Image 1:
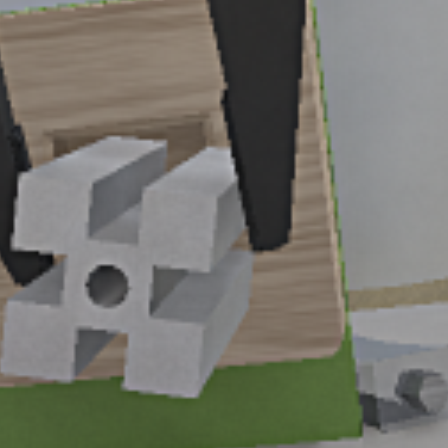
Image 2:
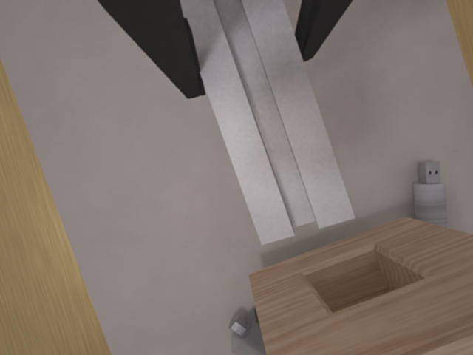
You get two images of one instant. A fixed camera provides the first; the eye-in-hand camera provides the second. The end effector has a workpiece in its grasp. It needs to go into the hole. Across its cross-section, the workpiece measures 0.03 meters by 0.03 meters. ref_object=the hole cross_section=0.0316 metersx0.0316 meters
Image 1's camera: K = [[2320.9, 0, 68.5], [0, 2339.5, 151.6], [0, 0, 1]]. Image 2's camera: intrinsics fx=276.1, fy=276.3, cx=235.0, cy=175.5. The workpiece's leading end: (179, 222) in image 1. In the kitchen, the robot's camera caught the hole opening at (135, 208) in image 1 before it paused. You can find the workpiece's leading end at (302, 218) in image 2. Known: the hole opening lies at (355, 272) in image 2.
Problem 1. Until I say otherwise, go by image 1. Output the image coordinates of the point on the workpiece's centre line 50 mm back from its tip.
(149, 249)

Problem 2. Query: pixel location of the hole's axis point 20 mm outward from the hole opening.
(122, 220)

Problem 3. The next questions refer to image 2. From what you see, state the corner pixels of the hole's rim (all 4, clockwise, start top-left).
(303, 271), (372, 245), (426, 273), (332, 309)

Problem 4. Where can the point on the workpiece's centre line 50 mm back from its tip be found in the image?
(257, 87)

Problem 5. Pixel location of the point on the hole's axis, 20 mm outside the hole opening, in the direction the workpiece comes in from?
(338, 221)

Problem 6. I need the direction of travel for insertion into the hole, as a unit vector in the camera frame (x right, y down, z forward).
[0.33, 0.94, 0.04]

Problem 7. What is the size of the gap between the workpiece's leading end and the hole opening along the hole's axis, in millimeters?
25 mm

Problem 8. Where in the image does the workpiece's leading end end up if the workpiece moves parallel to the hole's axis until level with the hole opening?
(324, 282)

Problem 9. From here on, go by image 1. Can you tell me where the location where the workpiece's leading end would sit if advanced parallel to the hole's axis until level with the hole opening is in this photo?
(192, 207)

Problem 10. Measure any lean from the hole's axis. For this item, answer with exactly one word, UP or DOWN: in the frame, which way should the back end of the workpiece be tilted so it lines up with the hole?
DOWN

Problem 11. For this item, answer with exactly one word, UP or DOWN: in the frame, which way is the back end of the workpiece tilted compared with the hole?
UP

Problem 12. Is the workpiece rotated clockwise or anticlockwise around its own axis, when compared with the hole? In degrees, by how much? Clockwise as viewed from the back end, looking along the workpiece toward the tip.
Clockwise, 13°

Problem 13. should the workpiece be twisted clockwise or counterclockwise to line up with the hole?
counterclockwise

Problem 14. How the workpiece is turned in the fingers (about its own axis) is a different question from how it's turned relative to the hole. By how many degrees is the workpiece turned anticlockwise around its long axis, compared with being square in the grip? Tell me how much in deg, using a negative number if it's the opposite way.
-16
